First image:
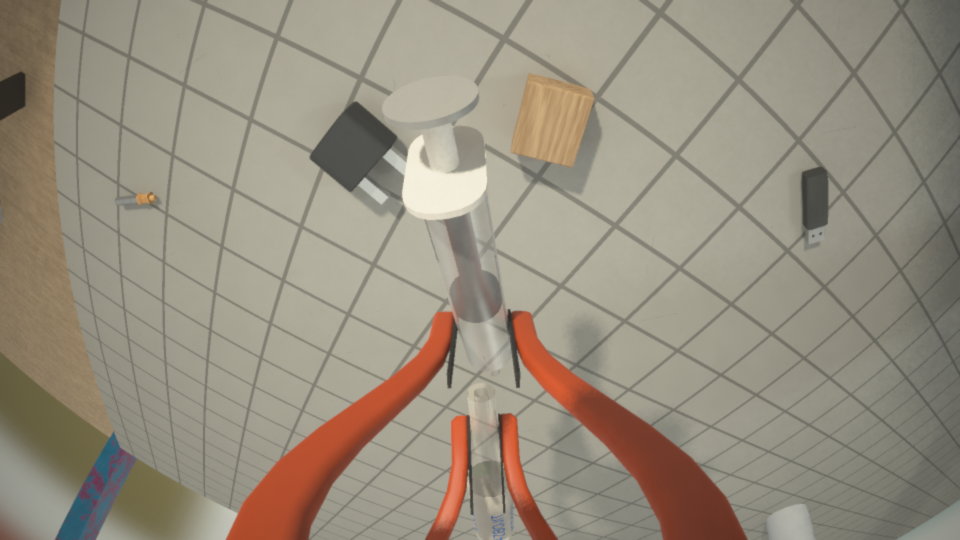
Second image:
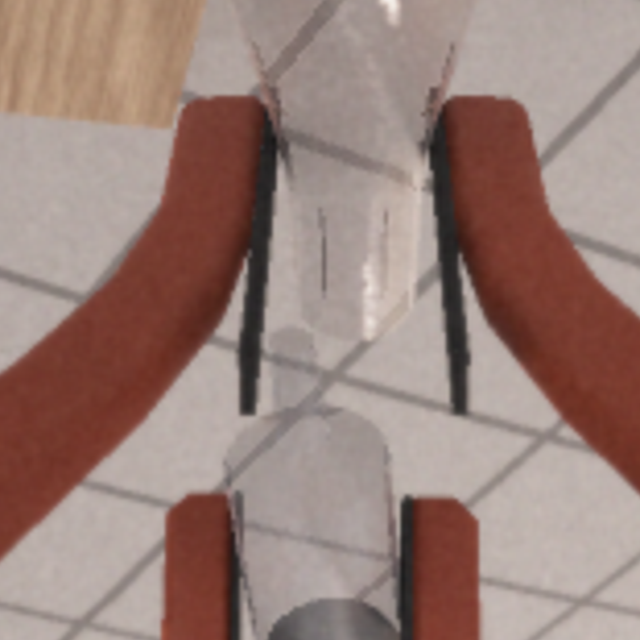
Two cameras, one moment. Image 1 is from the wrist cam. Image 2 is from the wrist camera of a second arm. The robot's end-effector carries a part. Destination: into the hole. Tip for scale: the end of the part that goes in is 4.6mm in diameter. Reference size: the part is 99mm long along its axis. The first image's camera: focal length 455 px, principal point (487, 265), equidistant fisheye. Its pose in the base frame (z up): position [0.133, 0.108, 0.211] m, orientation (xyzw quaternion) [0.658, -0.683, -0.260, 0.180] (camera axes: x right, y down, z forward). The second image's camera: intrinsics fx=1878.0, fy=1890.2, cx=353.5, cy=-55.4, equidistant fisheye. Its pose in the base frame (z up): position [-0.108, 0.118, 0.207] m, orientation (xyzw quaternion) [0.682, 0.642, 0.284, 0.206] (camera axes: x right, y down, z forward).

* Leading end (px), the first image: (494, 371)
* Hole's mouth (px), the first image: (480, 392)
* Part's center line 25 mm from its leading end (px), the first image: (484, 331)
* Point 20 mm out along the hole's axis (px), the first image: (476, 349)
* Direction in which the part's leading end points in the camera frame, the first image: [0.13, 0.66, 0.74]
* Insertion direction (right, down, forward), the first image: [0.06, 0.87, 0.49]
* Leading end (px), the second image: (290, 341)
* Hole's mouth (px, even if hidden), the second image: (354, 288)
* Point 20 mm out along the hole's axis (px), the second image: (354, 410)
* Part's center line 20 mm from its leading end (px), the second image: (313, 510)
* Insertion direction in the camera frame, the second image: [0.00, -0.68, -0.73]
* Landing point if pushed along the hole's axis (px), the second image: (287, 282)
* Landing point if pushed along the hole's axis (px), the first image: (495, 390)
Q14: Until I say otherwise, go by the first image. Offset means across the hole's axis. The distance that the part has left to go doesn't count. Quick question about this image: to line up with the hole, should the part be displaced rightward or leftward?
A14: It should be displaced leftward.
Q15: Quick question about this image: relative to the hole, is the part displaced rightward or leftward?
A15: It's displaced rightward.
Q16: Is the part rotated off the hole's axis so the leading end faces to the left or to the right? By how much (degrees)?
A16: 5° right
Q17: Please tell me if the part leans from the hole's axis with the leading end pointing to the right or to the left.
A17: Right
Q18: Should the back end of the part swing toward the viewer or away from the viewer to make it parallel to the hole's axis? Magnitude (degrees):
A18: 19° away
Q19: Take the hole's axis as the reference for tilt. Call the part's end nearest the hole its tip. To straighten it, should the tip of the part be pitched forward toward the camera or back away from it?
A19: The tip should be pitched forward toward the camera.
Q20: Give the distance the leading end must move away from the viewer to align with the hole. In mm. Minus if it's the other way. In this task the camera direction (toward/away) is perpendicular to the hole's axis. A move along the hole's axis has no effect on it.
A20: -0.4
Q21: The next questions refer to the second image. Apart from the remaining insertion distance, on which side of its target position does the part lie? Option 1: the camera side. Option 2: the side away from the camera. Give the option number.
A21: 2
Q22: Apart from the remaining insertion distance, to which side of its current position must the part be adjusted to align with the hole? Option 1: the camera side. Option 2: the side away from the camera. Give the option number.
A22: 1
